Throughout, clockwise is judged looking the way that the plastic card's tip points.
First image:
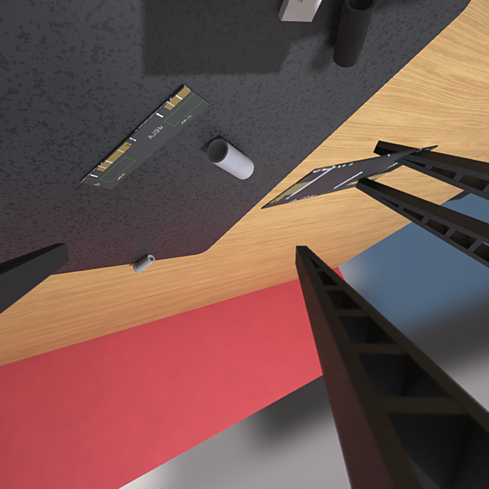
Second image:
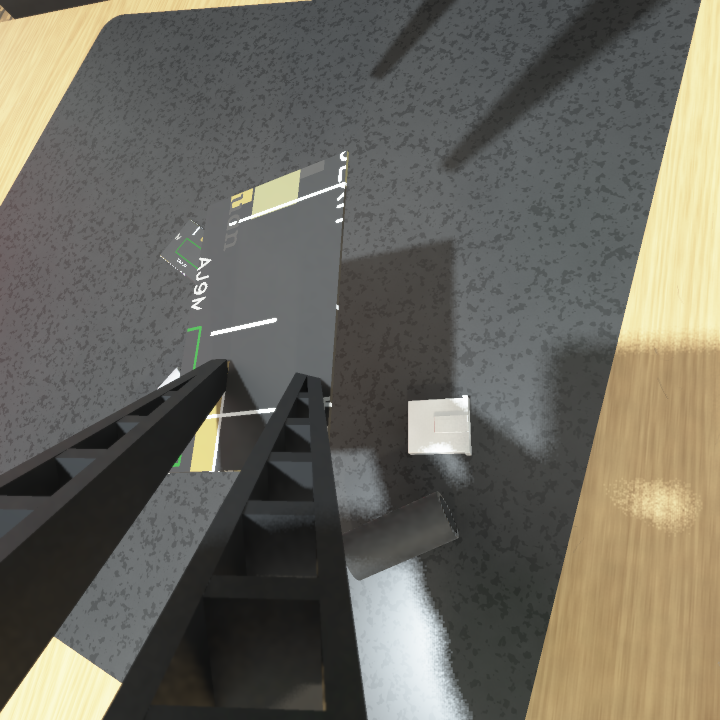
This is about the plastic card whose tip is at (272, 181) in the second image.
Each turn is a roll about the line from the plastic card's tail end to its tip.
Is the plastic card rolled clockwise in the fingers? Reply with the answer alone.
No
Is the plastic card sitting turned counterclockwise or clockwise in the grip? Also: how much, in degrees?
Counterclockwise, 30 degrees
